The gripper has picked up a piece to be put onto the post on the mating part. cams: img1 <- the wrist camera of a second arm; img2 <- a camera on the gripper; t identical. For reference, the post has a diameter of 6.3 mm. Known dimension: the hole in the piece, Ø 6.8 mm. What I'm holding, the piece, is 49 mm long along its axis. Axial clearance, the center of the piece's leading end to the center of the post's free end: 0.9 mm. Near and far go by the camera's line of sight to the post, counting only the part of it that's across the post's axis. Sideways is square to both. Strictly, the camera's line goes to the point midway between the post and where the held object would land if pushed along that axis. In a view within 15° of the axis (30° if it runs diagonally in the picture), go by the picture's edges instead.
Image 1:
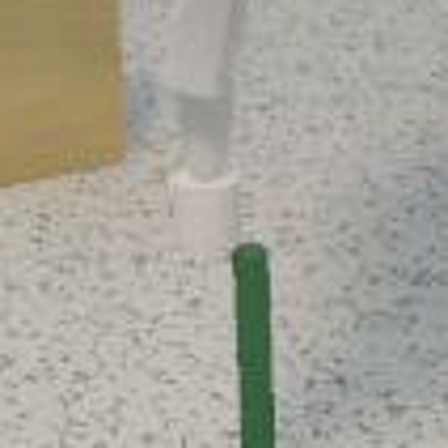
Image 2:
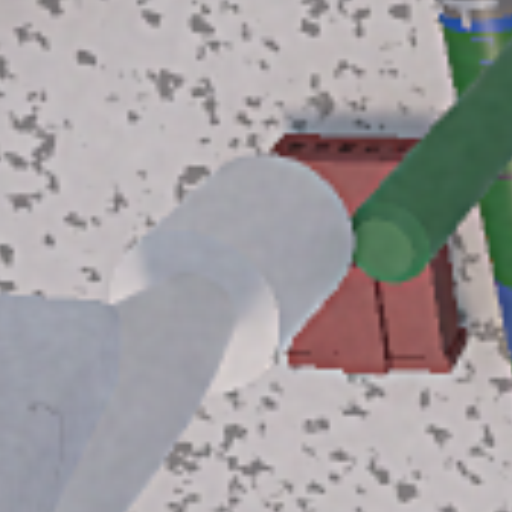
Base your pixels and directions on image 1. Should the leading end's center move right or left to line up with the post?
right
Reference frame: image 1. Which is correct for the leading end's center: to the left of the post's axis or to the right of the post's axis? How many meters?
left, 0.007 m
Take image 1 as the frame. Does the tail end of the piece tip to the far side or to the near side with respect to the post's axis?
far side
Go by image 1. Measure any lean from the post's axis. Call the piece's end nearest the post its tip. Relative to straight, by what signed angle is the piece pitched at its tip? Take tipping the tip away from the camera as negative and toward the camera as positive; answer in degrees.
+2°
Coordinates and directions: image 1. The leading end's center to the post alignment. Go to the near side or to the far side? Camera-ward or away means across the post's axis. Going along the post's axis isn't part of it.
near side
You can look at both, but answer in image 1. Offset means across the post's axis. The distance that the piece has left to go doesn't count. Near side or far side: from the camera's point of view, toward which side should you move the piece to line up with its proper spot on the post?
Near side
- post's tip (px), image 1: [250, 247]
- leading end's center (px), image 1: [207, 241]
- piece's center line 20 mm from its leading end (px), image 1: [204, 127]
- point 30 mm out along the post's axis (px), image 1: [243, 74]
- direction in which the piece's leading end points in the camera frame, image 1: [0.02, 0.89, 0.45]
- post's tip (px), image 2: [381, 249]
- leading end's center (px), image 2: [275, 229]
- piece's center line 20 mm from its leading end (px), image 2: [121, 387]
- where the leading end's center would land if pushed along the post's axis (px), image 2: [281, 223]
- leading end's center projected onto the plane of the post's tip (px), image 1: [208, 245]
